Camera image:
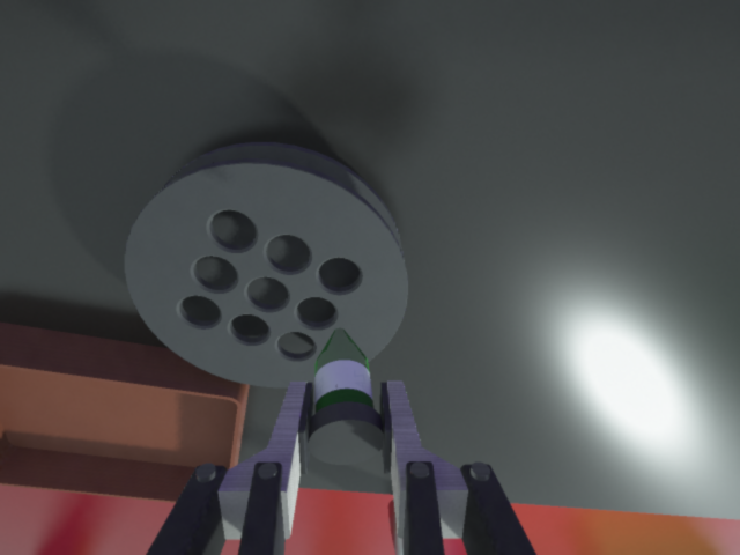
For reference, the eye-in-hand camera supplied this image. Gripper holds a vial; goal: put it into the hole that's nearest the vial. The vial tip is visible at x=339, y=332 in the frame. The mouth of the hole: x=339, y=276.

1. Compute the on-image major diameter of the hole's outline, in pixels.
42
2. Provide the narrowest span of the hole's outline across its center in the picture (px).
34
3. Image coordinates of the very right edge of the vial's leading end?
x=345, y=332
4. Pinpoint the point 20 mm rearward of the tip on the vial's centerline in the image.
x=341, y=370
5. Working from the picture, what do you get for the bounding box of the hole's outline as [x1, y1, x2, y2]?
[318, 259, 360, 293]
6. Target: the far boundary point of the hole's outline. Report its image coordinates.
x=338, y=293
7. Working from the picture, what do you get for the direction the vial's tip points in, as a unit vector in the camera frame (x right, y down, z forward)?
[-0.08, -0.56, 0.82]
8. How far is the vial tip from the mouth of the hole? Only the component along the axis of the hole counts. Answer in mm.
38 mm
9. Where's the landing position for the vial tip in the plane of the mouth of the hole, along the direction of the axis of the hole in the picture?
x=341, y=277
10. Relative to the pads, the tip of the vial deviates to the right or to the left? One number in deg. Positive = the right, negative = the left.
-4
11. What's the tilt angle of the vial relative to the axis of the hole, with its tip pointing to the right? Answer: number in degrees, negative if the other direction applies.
-4
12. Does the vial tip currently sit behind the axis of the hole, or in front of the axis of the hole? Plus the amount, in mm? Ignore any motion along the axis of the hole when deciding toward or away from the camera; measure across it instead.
1 mm behind
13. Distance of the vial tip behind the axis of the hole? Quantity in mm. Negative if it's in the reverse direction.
1
